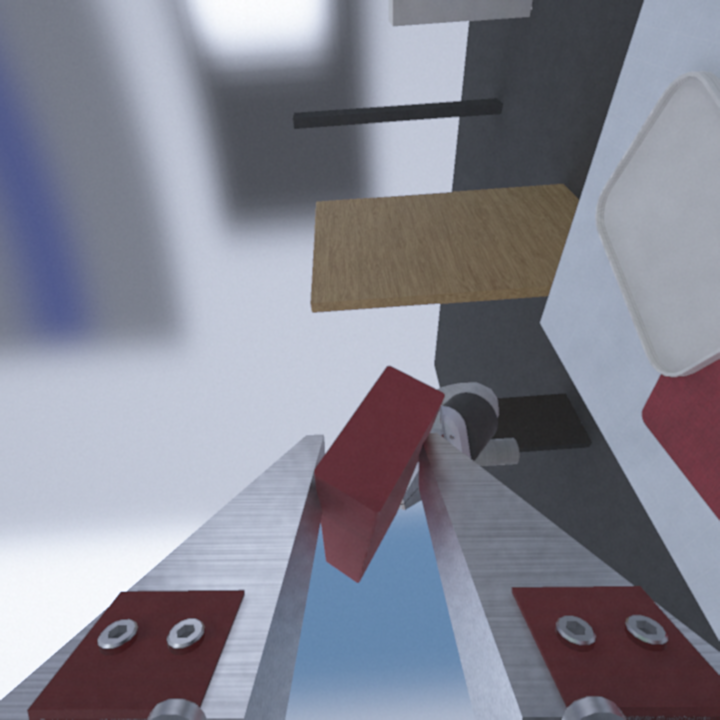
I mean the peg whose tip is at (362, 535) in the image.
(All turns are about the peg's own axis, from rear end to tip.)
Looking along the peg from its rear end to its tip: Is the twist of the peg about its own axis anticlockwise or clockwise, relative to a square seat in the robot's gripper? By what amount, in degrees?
Clockwise, 32 degrees
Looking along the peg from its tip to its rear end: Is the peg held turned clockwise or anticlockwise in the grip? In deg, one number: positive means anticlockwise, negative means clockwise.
32
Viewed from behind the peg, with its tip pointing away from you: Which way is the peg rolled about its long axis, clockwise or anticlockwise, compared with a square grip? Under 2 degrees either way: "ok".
Clockwise
